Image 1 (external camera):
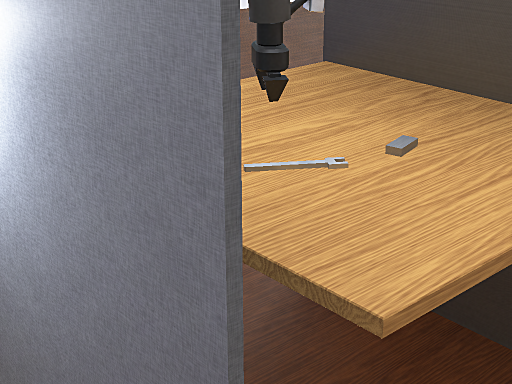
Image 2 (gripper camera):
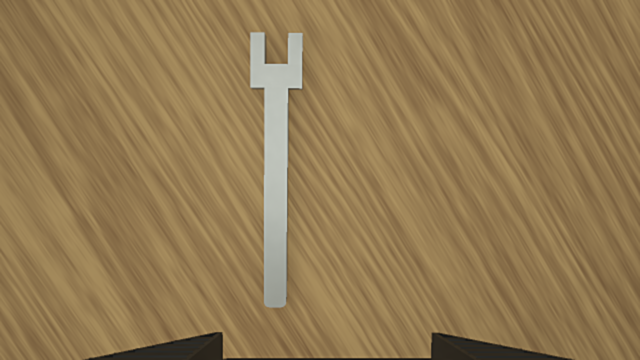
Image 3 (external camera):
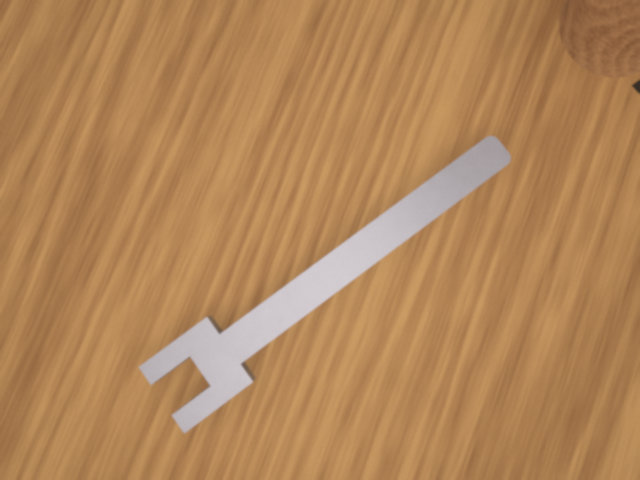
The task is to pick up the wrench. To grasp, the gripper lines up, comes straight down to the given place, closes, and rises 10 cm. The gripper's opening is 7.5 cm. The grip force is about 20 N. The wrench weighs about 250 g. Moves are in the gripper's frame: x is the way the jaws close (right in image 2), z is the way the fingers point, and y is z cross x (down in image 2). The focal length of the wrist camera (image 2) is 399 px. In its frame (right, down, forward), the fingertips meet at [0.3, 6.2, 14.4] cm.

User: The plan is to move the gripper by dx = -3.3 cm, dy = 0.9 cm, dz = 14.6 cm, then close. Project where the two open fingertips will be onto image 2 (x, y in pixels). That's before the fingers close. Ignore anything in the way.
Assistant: [224, 260] and [327, 260]

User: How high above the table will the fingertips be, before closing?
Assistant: 0.2 cm

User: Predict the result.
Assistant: It's held firmly, and lifts cleanly.

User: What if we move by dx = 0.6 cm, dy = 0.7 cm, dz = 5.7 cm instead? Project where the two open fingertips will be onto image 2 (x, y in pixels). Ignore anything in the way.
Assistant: [261, 306] and [410, 307]

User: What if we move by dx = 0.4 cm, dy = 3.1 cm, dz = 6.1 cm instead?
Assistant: [258, 349] and [402, 349]

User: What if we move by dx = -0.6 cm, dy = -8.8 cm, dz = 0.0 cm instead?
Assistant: [202, 103] and [421, 105]
